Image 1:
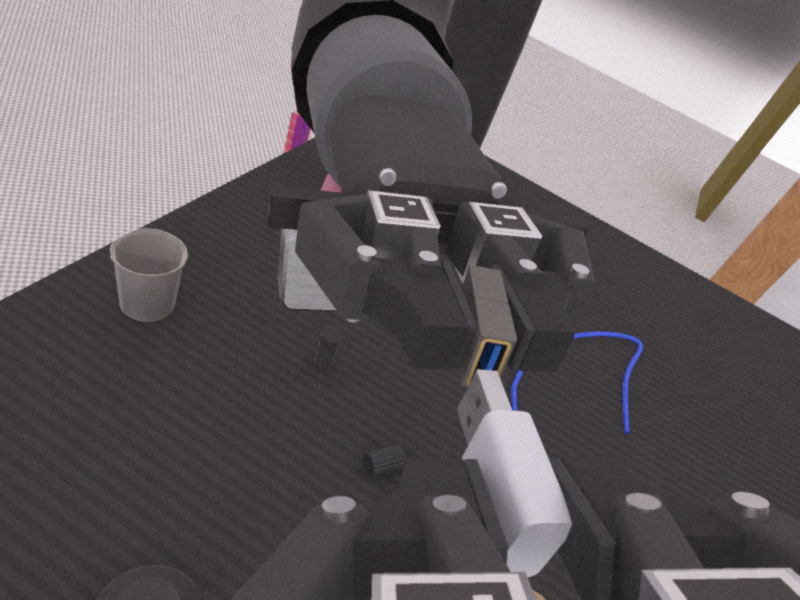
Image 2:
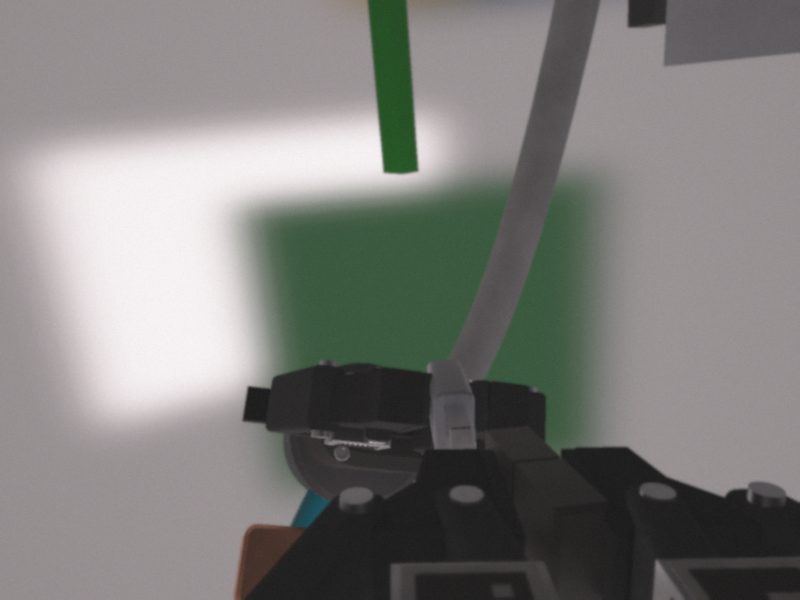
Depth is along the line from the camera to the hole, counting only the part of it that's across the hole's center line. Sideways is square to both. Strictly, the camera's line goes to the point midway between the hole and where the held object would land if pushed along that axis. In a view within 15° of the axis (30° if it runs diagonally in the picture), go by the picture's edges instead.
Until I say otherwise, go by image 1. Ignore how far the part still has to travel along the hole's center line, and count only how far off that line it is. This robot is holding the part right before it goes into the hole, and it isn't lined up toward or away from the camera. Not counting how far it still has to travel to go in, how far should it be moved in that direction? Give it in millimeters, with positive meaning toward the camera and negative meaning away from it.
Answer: -4.0 mm

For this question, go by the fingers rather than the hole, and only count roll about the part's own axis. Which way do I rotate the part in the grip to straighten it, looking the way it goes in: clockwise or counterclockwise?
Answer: counterclockwise

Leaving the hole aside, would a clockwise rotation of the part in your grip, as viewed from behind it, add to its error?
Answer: Yes

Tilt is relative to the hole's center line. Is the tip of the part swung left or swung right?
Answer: It's swung left.

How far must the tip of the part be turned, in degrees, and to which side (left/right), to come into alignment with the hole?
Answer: 8 degrees, right

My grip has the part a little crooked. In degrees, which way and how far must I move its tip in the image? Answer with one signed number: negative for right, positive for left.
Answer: -8°

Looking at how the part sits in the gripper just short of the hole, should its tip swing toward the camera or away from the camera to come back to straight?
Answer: Its tip should swing 7° away from the camera.

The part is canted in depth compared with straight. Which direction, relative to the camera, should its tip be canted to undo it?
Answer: Away from the camera

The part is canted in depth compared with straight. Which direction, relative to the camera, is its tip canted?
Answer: Toward the camera

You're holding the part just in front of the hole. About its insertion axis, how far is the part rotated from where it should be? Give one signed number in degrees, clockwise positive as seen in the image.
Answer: +3°

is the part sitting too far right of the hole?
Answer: no

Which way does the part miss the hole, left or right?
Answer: left
